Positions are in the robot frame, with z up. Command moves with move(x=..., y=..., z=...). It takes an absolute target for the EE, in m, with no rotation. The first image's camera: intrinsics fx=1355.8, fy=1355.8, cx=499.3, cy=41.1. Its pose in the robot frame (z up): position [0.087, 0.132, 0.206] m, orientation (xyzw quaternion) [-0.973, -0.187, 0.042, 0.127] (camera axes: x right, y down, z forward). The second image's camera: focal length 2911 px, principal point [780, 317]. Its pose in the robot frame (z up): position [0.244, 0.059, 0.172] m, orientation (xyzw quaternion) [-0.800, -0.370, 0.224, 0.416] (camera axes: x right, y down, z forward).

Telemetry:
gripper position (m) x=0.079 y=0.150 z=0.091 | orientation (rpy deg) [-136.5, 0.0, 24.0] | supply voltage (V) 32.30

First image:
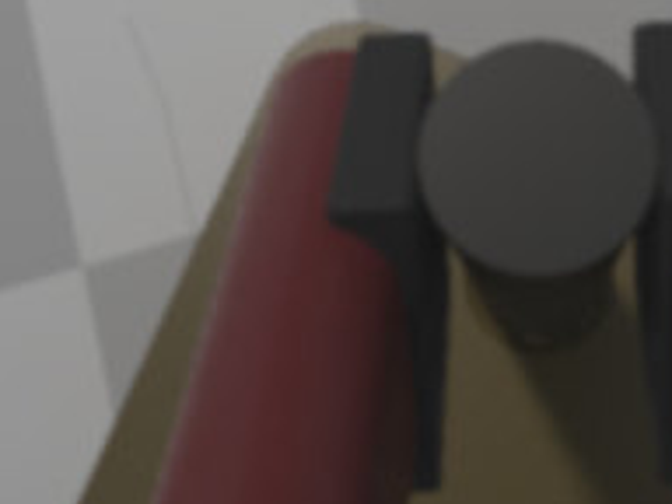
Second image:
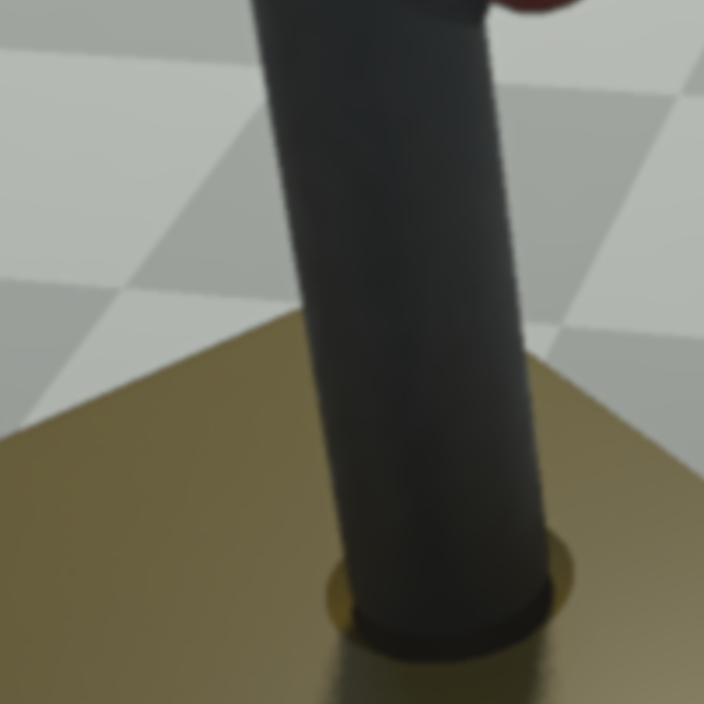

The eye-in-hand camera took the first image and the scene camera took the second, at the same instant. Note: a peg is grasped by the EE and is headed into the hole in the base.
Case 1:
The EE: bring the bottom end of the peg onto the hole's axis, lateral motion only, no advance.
move(x=0.079, y=0.150, z=0.091)
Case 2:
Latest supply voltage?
32.30 V
